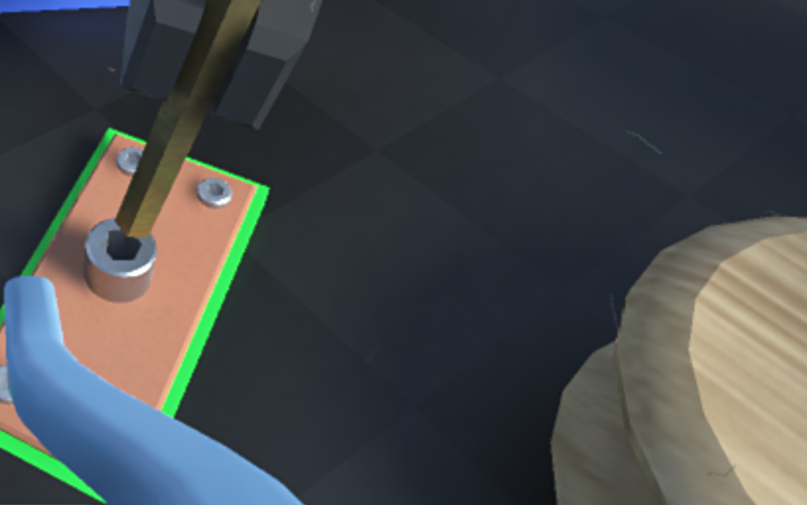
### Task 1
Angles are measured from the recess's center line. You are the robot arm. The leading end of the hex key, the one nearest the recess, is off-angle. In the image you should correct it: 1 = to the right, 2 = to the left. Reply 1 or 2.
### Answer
1

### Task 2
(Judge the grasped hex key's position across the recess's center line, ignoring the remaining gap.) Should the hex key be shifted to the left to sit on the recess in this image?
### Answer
Yes

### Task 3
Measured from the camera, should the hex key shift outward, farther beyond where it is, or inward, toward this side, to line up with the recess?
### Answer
Outward

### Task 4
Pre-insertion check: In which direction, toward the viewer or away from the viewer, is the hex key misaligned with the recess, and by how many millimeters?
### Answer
Toward the viewer, 4.2 mm
